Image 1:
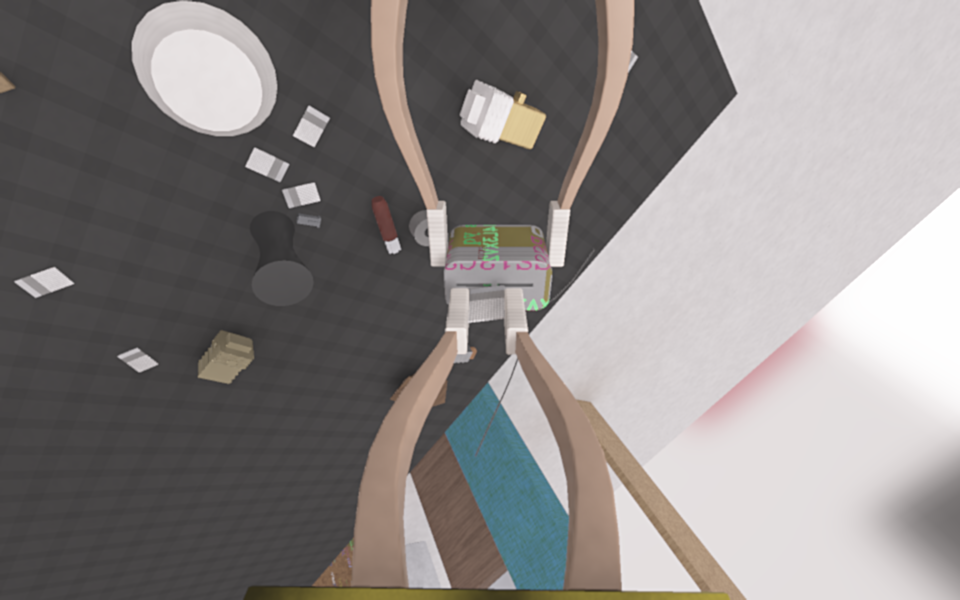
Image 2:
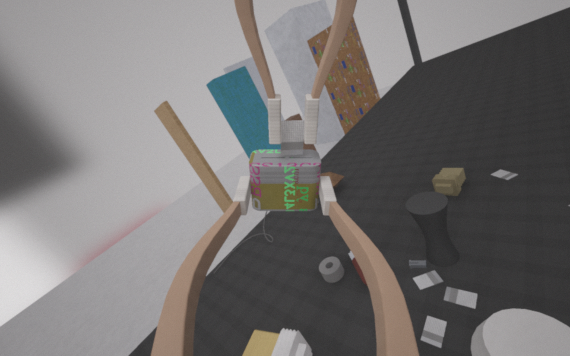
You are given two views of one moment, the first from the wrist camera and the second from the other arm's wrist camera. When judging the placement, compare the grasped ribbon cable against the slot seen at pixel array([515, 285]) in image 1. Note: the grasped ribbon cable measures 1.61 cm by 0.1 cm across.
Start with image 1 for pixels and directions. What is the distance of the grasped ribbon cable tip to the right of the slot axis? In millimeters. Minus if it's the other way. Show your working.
Tip at [487, 288], slot at [515, 285]
Gap along the axis ≈ 2.3 mm
Pushed straight in, it lands at [487, 285]
Its miss has a component of 27.6 px left
Scale that way ≈ 2.08 px/mm
Offset = 27.6 / 2.08 = 13.3 mm
So: -13.3

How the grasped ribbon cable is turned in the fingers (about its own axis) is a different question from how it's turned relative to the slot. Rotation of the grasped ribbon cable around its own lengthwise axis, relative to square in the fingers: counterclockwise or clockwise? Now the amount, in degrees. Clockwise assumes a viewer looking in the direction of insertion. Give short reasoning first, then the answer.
Across its tip, its midline runs from [470, 290] to [504, 286]
Square in the fingers, that would run from [470, 287] to [504, 288]
So it's rolled about 9° counterclockwise
So: counterclockwise, 9°

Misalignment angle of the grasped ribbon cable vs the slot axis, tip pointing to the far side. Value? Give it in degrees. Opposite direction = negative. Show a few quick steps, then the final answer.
Tip at [487, 288]
20 mm back along its center line: [486, 312]
If it were straight, that would be at [487, 314]
The difference has a component of 1.2 px to the near side
At about 1.8 px/mm, that's 1.2 / 1.8 = 0.7 mm
Its back end leans asin(0.7 / 20) = 2° that way, so its tip points to the far side
So: 2

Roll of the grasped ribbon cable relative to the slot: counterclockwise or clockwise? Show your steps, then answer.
Across its tip, its midline runs from [470, 290] to [504, 286]
Matched to the slot, that would run from [470, 287] to [504, 288]
So it's rolled about 9° counterclockwise
So: counterclockwise

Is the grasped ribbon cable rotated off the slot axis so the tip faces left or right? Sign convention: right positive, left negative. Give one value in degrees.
1
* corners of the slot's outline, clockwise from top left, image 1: [497, 284], [532, 284], [532, 287], [497, 287]
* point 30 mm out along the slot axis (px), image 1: [519, 325]
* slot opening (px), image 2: [273, 157]
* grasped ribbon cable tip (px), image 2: [291, 154]
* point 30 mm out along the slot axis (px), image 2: [272, 116]
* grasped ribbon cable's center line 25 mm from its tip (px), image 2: [293, 120]
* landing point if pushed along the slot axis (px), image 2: [291, 157]
